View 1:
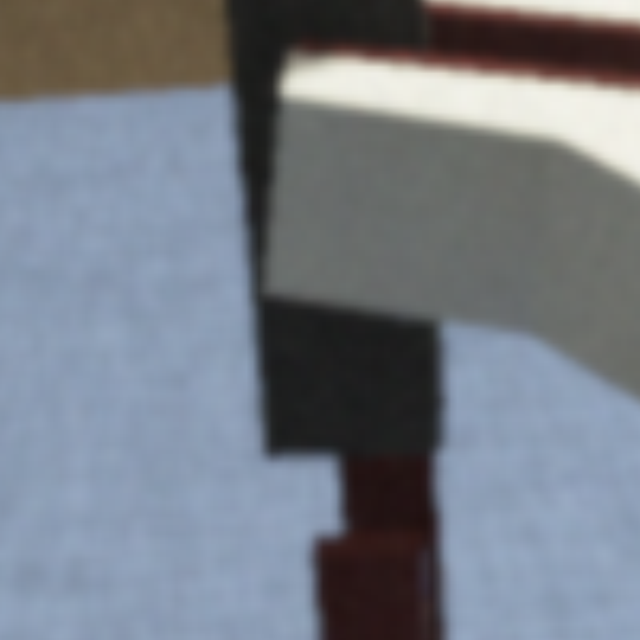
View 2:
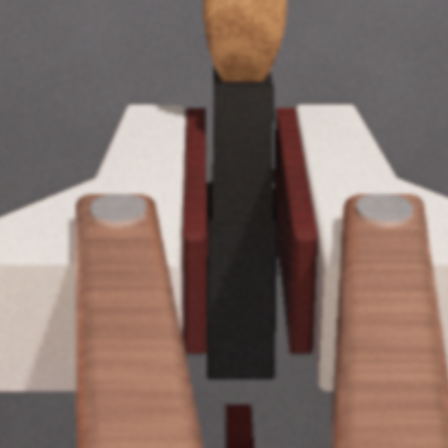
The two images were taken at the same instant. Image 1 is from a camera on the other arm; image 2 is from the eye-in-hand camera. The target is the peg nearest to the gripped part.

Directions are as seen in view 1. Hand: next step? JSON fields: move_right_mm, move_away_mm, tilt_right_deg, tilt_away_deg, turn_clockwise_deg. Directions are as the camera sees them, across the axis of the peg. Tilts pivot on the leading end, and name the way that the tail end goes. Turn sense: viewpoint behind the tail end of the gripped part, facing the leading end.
{"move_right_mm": 0.2, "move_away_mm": 0.1, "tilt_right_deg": 0, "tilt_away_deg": 0, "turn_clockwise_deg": 0}
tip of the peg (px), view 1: (367, 544)
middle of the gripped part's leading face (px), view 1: (356, 430)
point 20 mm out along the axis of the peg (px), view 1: (347, 257)
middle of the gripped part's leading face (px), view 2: (239, 354)
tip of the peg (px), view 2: (239, 422)
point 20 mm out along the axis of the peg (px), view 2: (240, 253)
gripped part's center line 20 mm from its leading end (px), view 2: (241, 180)
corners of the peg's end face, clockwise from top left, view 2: (225, 404), (251, 404), (254, 440), (226, 440)
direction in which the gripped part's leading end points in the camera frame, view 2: [0.00, 0.97, 0.23]
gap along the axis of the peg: 8 mm
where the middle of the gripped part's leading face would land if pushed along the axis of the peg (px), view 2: (238, 421)
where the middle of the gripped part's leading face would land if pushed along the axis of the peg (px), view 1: (364, 544)

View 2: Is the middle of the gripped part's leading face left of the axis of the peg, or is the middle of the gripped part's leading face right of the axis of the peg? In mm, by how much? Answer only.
0 mm
